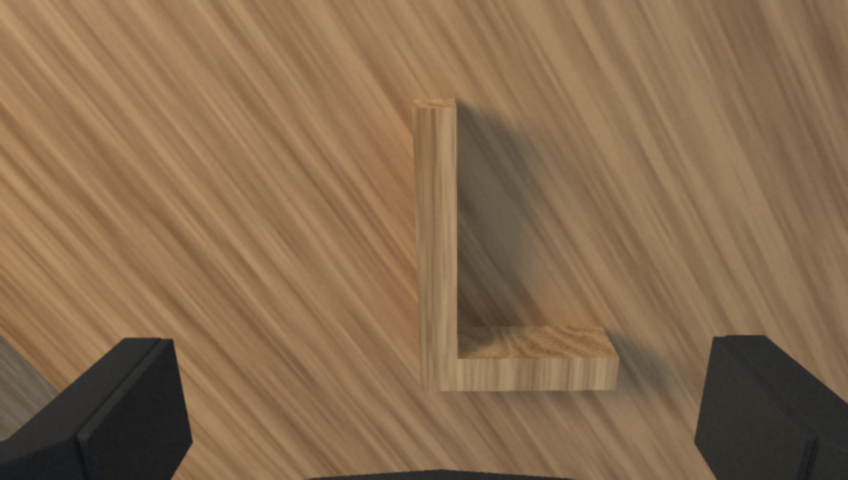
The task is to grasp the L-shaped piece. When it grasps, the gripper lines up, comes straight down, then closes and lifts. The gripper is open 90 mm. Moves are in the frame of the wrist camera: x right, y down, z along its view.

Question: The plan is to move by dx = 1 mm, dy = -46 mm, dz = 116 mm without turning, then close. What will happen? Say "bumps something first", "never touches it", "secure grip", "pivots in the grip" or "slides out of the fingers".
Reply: never touches it
